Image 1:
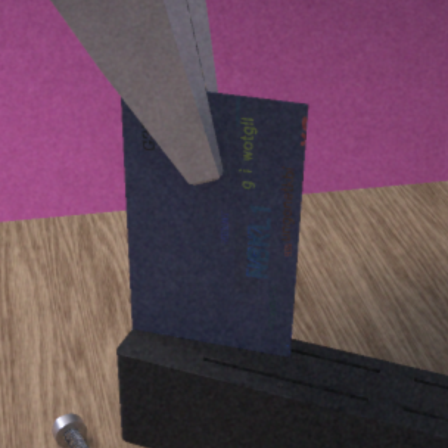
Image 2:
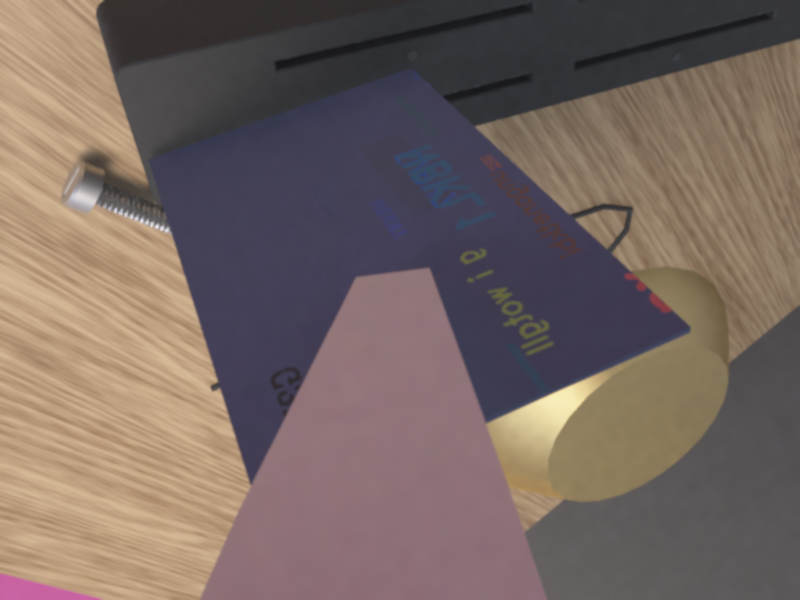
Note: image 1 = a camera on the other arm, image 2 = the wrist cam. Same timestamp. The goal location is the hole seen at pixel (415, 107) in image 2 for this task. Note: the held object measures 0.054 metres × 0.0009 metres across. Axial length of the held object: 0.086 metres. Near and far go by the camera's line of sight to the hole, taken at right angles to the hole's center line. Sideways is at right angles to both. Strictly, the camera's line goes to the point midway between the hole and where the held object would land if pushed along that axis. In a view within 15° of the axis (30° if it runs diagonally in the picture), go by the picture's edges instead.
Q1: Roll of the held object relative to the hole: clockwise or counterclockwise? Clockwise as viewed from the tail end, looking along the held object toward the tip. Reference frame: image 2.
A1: Counterclockwise

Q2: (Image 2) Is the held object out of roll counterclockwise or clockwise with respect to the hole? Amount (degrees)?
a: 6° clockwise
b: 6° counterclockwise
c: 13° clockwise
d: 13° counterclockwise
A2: b

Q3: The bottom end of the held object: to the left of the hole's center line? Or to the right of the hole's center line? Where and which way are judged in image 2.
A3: Left

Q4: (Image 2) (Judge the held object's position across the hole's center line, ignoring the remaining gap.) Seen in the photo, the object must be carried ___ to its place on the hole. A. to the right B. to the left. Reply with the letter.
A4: A

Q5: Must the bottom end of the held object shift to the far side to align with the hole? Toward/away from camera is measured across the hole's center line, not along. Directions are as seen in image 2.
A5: Yes
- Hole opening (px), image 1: [284, 378]
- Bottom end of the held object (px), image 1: [209, 342]
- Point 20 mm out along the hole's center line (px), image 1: [287, 326]
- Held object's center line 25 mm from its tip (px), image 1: [210, 278]
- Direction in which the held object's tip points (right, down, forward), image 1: [-0.01, 0.80, 0.60]
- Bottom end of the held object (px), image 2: [284, 113]
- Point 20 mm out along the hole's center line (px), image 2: [456, 148]
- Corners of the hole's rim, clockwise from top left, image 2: [292, 134], [528, 74], [528, 81], [293, 142]
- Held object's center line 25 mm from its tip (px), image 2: [323, 173]
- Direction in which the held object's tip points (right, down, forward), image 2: [-0.38, -0.58, 0.73]
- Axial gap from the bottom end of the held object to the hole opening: 1.7 mm
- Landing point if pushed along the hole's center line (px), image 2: [282, 110]
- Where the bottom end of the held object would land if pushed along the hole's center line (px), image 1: [209, 346]

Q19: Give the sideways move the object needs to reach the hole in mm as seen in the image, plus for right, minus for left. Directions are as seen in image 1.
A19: +24.3 mm

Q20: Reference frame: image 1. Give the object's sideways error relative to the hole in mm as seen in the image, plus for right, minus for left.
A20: -24.3 mm

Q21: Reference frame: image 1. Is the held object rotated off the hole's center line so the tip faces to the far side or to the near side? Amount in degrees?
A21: 0°

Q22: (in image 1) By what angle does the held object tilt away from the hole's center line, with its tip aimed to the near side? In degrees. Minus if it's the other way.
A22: 0
